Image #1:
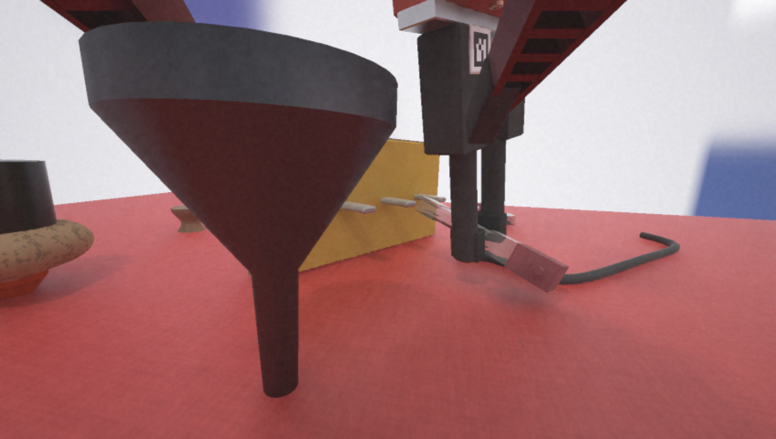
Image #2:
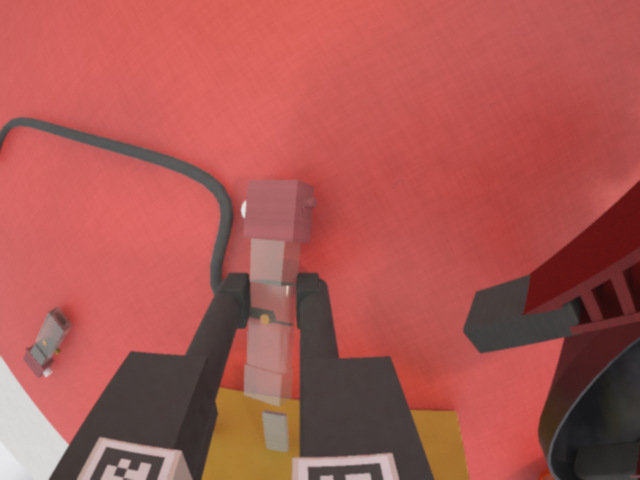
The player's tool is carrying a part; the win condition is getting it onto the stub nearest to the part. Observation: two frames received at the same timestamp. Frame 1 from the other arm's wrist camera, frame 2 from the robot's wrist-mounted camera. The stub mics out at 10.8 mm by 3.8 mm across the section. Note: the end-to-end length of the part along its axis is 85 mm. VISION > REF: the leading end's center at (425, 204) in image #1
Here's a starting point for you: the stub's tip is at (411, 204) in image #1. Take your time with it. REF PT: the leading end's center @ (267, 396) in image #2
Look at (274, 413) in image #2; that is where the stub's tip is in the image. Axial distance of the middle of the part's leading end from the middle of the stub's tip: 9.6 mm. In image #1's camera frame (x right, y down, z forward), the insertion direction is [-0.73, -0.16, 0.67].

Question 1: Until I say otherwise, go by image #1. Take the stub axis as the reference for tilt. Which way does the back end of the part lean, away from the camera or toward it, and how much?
Away from the camera, 2 degrees.
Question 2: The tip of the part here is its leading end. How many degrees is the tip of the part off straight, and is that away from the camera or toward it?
2°, toward the camera
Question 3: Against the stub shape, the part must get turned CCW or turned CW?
CCW
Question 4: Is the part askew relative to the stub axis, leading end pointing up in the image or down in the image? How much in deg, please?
up, 17°
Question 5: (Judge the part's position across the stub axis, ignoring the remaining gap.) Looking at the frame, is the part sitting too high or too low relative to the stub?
Too high
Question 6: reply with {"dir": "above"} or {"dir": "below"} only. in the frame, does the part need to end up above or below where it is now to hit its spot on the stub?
{"dir": "below"}
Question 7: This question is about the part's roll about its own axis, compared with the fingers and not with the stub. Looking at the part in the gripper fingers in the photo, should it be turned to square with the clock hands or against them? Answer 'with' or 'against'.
against
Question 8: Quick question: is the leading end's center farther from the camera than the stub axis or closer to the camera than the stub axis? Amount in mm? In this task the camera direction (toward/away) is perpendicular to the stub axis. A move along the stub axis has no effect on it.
farther, 2.0 mm
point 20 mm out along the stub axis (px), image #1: (437, 208)
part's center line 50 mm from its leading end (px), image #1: (494, 243)
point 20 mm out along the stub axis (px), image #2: (271, 377)
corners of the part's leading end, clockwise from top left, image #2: (243, 395), (256, 387), (291, 398), (279, 407)
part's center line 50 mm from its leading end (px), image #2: (274, 274)
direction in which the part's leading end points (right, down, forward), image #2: [-0.08, 1.00, 0.02]
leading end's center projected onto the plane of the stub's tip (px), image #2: (269, 413)
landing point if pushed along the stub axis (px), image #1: (413, 203)
